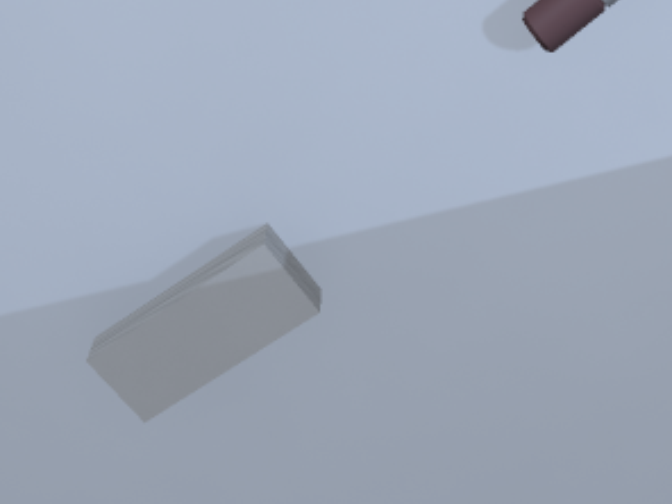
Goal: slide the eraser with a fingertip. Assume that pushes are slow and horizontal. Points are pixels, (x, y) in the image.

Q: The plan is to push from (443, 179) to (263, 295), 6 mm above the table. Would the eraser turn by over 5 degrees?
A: No
